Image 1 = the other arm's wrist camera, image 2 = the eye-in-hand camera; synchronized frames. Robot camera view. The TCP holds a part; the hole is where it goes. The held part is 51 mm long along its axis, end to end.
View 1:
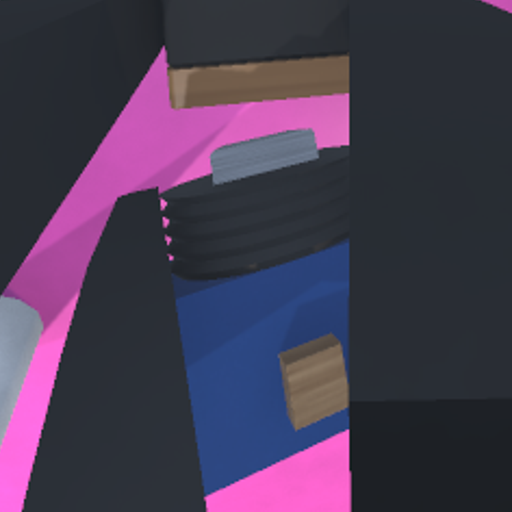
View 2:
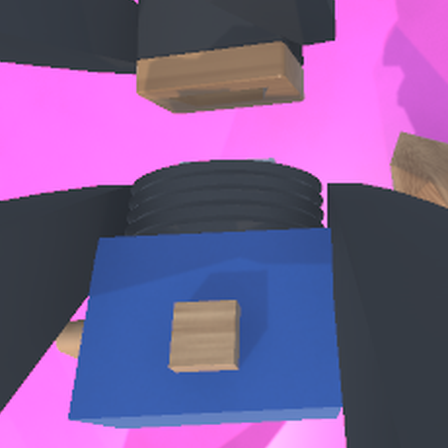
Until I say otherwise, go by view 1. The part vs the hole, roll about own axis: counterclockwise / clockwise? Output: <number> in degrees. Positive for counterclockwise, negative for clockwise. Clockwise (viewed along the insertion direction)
-14
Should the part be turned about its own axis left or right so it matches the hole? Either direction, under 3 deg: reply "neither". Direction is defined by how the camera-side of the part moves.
left
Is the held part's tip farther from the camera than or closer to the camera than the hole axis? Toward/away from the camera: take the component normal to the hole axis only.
farther
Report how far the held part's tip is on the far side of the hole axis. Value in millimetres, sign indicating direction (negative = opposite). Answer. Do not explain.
6
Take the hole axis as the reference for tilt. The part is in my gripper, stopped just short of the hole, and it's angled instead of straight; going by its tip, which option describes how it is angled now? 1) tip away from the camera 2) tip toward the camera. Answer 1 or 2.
1
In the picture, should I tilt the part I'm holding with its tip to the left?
No
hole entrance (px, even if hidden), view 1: (263, 84)
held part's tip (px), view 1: (259, 138)
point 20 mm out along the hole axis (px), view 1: (269, 180)
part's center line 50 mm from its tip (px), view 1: (300, 400)
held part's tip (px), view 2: (228, 167)
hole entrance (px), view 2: (223, 98)
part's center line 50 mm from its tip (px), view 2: (219, 411)
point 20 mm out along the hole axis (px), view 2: (223, 189)
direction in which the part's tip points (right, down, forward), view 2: [-0.04, -0.87, 0.49]
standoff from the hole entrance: 14 mm
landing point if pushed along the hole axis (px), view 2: (228, 106)
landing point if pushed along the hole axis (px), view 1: (256, 74)
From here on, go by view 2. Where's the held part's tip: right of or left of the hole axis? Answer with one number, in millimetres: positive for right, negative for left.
1
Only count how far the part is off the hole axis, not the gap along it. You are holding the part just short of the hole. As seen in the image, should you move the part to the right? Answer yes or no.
No
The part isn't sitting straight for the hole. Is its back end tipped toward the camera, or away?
Toward
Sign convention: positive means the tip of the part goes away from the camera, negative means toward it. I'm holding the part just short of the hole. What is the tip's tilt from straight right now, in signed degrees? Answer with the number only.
20
